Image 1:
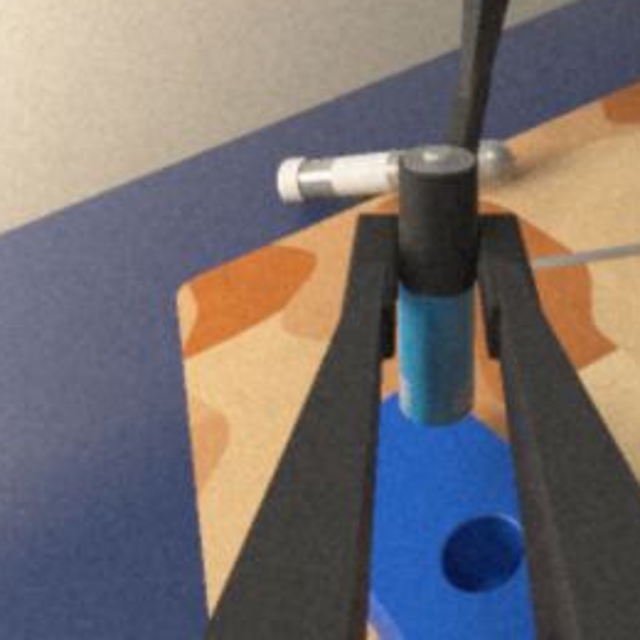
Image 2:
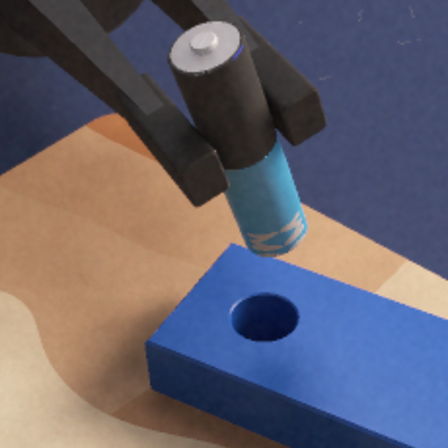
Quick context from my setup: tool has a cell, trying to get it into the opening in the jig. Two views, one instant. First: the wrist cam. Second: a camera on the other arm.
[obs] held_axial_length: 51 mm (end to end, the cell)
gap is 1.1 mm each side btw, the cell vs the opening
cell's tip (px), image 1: (437, 402)
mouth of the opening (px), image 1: (482, 550)
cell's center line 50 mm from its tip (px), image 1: (438, 158)
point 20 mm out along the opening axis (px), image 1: (453, 468)
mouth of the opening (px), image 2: (264, 316)
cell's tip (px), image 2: (276, 232)
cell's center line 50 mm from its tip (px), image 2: (204, 46)
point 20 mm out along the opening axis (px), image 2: (263, 254)
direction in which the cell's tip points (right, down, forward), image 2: [0.25, 0.50, 0.83]
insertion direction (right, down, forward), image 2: [0.00, 0.63, 0.77]
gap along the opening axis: 30 mm
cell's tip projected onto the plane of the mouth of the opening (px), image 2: (275, 331)
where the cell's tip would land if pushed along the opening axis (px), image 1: (479, 525)

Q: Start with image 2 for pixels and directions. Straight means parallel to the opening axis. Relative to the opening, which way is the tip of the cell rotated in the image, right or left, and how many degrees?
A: Right, 15 degrees

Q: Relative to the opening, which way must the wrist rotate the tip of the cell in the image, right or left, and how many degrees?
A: Left, 15 degrees

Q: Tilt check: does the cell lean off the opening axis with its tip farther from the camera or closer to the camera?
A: farther

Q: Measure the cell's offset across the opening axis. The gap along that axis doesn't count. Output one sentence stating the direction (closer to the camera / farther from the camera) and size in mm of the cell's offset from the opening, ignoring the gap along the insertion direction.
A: The cell is 5 mm closer to the camera.

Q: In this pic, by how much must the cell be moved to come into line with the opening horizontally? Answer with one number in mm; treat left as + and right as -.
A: +3 mm

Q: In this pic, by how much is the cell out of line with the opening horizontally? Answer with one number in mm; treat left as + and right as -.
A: -3 mm
